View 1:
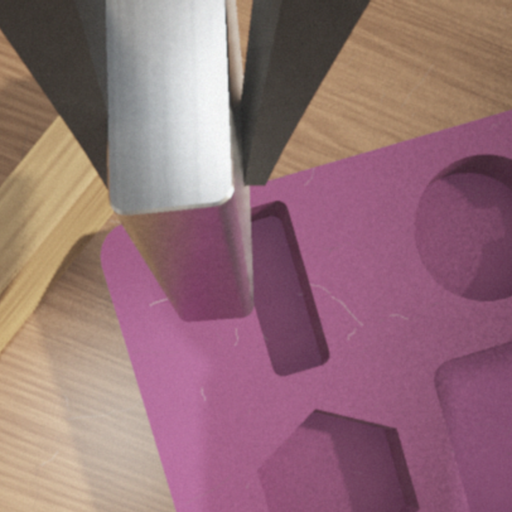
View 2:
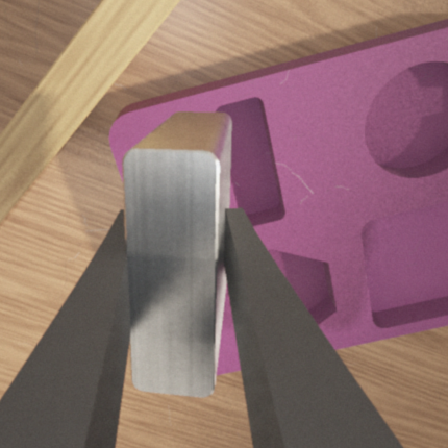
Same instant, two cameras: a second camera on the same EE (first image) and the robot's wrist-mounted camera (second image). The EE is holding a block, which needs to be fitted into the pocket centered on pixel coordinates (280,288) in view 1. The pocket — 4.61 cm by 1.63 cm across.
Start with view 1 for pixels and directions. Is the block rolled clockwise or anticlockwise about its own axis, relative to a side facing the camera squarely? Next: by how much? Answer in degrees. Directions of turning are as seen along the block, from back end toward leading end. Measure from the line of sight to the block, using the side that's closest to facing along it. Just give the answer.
12.1° clockwise
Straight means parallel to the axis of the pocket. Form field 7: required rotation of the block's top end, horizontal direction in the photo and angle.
Right, 10.3°
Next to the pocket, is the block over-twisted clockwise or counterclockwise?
clockwise
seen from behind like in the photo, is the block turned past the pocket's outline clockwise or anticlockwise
clockwise
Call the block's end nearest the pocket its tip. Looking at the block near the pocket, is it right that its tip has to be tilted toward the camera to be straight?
No
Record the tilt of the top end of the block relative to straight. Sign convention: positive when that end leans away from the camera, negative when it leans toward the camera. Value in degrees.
2.1°
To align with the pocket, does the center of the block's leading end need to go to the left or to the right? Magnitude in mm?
20.2 mm right
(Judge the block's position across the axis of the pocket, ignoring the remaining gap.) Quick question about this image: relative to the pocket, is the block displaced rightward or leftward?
It's displaced leftward.
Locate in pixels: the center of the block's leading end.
(211, 209)
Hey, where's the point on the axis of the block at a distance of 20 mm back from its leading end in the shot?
(195, 145)
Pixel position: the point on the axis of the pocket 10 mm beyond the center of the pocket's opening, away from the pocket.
(286, 277)
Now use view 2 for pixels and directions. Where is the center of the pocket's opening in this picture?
(251, 165)
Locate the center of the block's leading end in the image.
(200, 199)
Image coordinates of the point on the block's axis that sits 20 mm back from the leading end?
(189, 230)
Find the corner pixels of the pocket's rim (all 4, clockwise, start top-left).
(213, 107), (262, 94), (286, 218), (242, 229)
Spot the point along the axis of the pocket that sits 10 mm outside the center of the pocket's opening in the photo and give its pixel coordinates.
(256, 176)
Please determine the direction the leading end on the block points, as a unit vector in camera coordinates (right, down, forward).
[0.14, -0.28, 0.95]
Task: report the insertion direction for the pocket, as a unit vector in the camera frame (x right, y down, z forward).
[-0.02, -0.37, 0.93]
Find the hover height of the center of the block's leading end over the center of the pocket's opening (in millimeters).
39.2
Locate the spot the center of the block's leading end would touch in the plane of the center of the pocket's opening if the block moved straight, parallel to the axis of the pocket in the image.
(194, 151)
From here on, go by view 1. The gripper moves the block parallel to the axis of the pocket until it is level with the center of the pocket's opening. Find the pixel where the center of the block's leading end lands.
(207, 271)
